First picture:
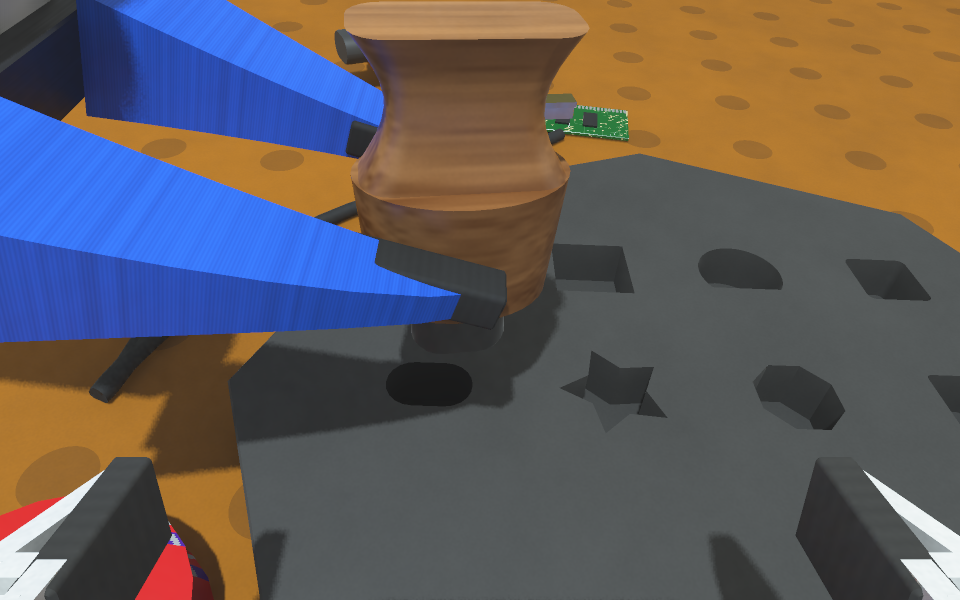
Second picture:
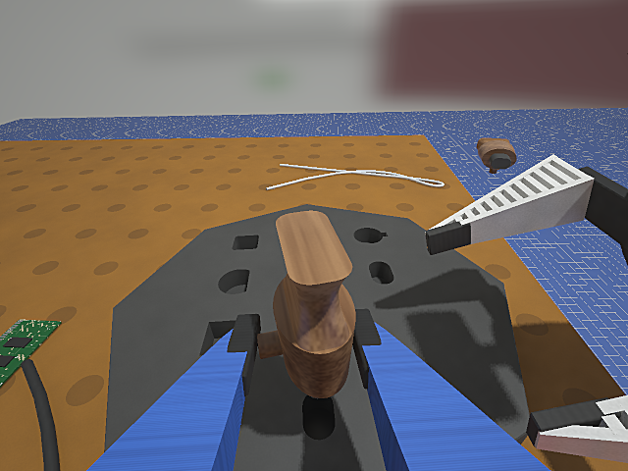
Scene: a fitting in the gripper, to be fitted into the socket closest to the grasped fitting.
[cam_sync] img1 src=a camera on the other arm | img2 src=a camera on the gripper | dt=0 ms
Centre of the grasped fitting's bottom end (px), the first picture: (457, 332)
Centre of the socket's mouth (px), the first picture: (429, 383)
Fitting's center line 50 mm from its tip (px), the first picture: (463, 147)
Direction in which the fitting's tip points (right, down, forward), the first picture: [-0.05, 0.75, 0.66]
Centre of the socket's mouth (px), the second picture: (318, 413)
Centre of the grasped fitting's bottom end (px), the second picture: (316, 376)
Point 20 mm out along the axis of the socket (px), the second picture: (317, 390)
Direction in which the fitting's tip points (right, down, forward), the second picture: [0.03, 0.82, 0.57]
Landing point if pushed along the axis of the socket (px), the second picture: (317, 399)
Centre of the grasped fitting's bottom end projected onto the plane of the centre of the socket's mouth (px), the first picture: (455, 385)

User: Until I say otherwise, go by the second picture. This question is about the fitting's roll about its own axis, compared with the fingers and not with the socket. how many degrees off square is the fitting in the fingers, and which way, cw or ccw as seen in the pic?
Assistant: 10° ccw

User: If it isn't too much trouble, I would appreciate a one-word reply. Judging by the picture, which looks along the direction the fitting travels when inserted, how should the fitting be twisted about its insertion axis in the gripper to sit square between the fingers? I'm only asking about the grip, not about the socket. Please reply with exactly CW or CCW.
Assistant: CW

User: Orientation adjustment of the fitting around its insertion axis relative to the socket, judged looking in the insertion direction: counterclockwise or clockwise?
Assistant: clockwise

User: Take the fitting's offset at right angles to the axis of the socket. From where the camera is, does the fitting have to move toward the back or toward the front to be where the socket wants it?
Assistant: front

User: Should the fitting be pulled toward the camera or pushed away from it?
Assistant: pulled
